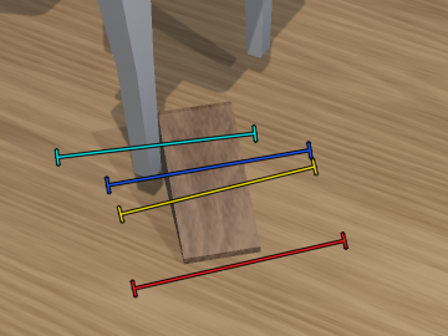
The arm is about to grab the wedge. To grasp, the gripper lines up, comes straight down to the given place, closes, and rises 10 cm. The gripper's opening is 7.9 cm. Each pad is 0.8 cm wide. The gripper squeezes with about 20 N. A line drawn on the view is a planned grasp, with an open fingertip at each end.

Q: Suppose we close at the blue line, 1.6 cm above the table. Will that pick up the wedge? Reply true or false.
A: true
